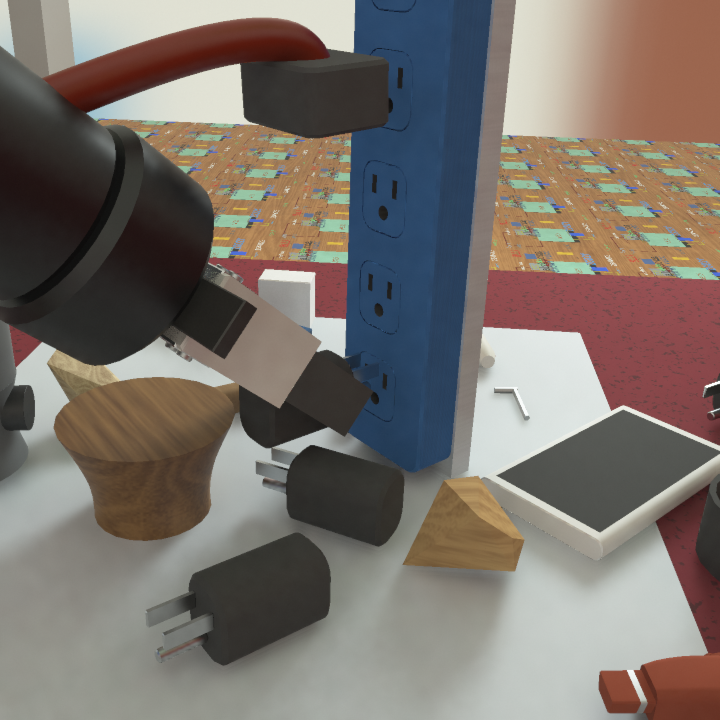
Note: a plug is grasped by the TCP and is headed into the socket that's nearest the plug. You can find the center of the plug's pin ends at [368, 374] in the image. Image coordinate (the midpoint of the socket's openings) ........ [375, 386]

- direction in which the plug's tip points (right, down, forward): [0.77, -0.25, 0.58]
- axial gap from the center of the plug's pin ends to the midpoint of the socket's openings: 4.9 mm
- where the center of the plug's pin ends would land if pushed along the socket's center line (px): [377, 371]

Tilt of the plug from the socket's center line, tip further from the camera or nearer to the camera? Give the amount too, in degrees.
0°

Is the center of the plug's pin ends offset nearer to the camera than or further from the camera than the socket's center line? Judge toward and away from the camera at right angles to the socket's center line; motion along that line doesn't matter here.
nearer
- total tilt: 0°
